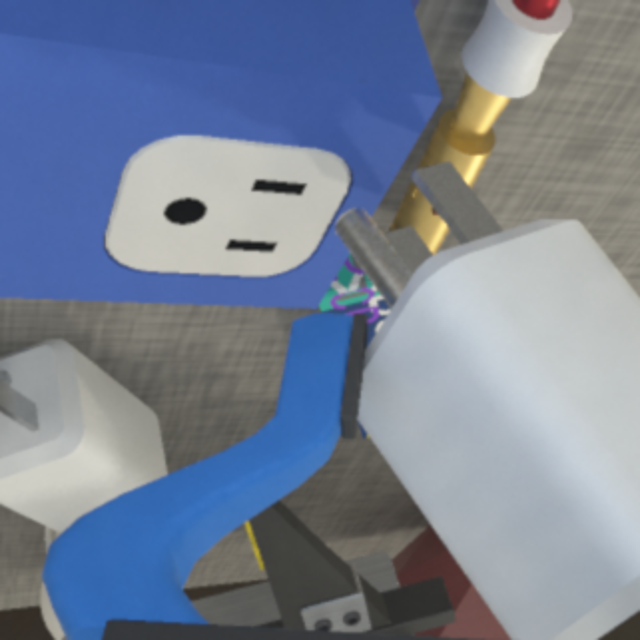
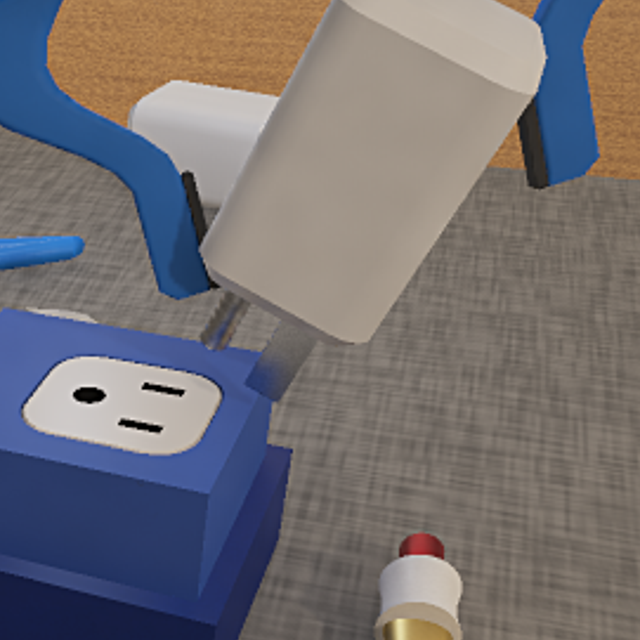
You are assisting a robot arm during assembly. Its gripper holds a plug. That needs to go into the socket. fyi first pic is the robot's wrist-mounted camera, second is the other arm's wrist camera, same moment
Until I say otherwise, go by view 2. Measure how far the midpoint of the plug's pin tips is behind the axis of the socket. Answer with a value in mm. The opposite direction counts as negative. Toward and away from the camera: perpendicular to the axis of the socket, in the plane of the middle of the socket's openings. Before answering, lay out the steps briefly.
View 2: leading end at (242, 361), socket at (122, 401)
View 1: leading end at (381, 208), socket at (228, 214)
Let g be the gap along the axis, d the offset away from view 2's camera, and s the offset to the right in view 2
s ≈ 19.0 mm
In view 2 it looks 7.5 mm out along the axis: 0.86 g + 0.5 d - 0.03 s = 7.5
In view 1 it looks 2.7 mm out along the axis: 0.8 g - 0.59 d + 0.1 s = 2.7
Solving: g = 5.7 mm, d = 6.4 mm
Answer: 6.4
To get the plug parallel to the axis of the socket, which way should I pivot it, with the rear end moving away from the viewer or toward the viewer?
Away
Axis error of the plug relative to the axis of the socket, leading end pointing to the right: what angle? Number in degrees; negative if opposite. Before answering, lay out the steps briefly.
Leading end at (242, 361)
50 mm back along its center line: (410, 81)
If it were straight, that would be at (280, 49)
The difference has a component of 133.4 px to the right
At about 7.33 px/mm, that's 133.4 / 7.33 = 18.2 mm
Its rear end leans asin(18.2 / 50) = 21° that way, so its leading end points to the left
Answer: -21
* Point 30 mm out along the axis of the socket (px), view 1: (271, 410)
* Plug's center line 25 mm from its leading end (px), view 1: (491, 355)
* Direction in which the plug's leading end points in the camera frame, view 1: [-0.57, -0.80, 0.20]
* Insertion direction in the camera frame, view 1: [-0.24, -0.90, 0.36]
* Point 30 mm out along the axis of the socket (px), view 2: (132, 231)
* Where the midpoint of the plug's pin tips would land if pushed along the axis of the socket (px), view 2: (239, 391)
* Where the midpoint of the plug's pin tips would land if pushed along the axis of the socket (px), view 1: (372, 175)
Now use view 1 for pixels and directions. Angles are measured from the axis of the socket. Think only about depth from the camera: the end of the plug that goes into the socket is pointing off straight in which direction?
Toward the camera
